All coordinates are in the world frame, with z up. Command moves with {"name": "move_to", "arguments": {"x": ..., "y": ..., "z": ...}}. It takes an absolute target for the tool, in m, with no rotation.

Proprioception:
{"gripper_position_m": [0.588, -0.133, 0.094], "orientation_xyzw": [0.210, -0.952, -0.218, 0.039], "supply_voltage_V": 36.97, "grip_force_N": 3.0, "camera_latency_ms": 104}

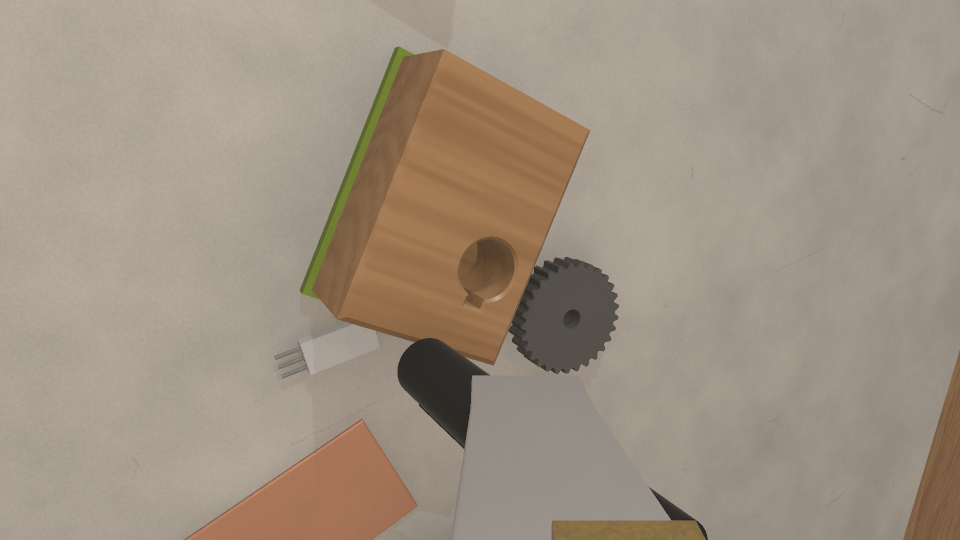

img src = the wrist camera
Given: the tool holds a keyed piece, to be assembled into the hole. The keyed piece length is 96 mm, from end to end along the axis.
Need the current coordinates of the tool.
[0.588, -0.133, 0.094]
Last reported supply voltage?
36.97 V
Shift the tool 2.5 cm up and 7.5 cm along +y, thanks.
{"name": "move_to", "arguments": {"x": 0.588, "y": -0.058, "z": 0.119}}
